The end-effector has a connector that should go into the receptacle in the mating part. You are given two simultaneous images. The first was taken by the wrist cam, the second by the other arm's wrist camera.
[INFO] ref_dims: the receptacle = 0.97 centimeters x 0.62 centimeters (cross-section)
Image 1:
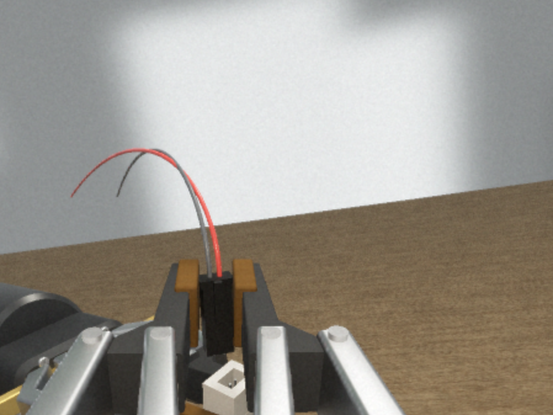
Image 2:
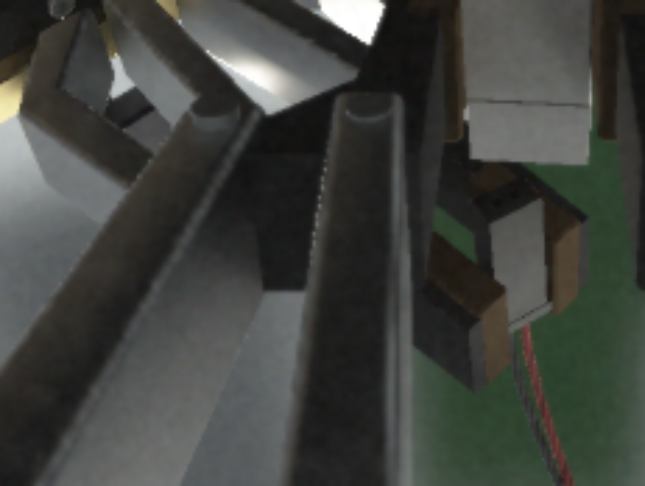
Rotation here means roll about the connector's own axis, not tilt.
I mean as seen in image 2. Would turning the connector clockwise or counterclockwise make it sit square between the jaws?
Counterclockwise

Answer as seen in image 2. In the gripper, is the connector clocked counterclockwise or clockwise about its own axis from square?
Clockwise

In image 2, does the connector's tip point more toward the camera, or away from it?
Toward

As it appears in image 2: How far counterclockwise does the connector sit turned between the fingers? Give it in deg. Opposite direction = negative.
-14.5

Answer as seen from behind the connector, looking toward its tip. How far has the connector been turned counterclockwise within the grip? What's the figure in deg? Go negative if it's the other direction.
14.5
